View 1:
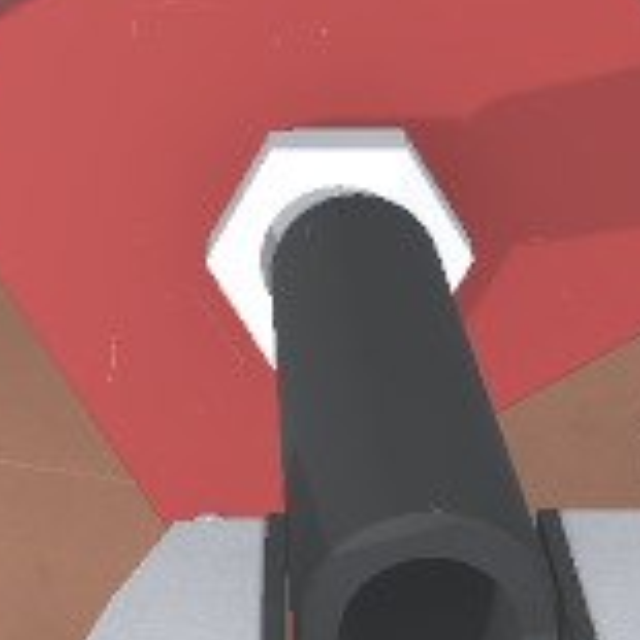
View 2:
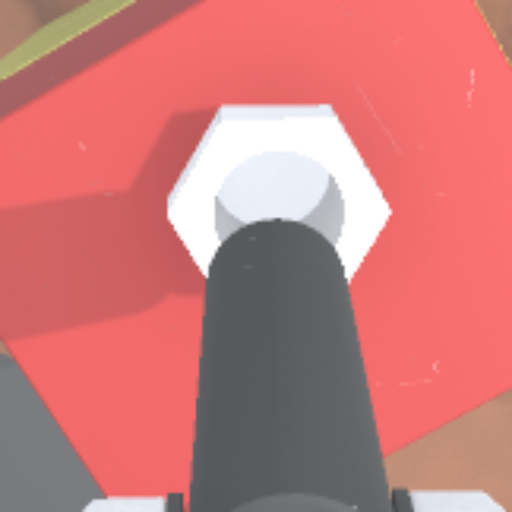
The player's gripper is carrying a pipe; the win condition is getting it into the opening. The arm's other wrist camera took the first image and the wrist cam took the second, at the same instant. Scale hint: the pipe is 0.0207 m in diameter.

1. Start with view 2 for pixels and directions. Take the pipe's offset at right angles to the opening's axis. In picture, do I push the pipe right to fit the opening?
Yes
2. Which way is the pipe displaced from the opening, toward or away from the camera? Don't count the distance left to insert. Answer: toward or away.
away
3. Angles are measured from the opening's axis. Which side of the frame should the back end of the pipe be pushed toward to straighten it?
Right
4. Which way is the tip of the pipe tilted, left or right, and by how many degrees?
Right, 2 degrees
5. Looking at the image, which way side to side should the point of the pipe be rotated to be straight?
Left
